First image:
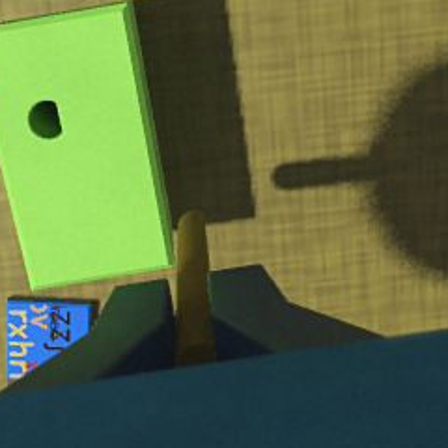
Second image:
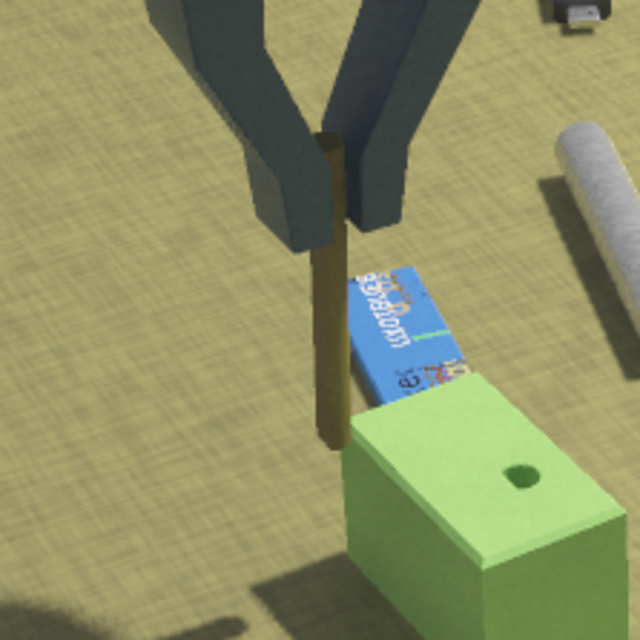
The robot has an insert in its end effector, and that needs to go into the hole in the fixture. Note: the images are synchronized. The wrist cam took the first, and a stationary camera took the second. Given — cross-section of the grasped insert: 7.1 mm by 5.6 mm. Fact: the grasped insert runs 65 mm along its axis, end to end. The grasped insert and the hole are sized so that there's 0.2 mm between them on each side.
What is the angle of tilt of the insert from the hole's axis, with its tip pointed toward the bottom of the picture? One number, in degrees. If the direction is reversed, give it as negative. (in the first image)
1

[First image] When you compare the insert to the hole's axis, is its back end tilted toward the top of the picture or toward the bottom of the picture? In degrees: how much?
1° up

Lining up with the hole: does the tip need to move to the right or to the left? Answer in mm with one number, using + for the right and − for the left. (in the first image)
-29.1

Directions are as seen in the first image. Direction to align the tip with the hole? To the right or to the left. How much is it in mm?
29.1 mm left

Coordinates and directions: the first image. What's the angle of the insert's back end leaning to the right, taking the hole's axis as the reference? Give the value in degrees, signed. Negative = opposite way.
-2

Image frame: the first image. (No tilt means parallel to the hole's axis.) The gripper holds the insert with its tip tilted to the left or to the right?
The tip is tilted to the right.

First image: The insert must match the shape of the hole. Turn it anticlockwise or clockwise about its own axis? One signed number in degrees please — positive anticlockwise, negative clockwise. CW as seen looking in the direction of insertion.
0

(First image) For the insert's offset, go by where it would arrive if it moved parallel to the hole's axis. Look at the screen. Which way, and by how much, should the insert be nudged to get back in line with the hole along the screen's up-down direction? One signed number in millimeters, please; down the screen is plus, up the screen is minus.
-21.7 mm

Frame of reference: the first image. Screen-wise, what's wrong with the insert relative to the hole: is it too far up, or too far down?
It's too far down on the screen.
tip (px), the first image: (195, 227)
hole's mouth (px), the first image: (48, 119)
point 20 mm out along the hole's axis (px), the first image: (33, 138)
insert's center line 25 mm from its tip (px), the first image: (197, 266)
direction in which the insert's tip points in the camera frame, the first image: [0.00, -0.32, 0.95]
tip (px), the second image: (333, 439)
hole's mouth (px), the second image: (519, 476)
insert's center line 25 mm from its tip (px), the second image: (330, 330)
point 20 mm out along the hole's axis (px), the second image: (516, 388)
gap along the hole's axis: 2.7 mm
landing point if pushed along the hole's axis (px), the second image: (334, 451)
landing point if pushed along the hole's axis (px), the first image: (194, 223)

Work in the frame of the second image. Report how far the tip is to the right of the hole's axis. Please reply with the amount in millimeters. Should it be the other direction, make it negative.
-34.5

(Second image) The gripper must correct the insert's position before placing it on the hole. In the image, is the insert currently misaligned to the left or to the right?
To the left

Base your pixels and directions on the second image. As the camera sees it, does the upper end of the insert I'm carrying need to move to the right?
No
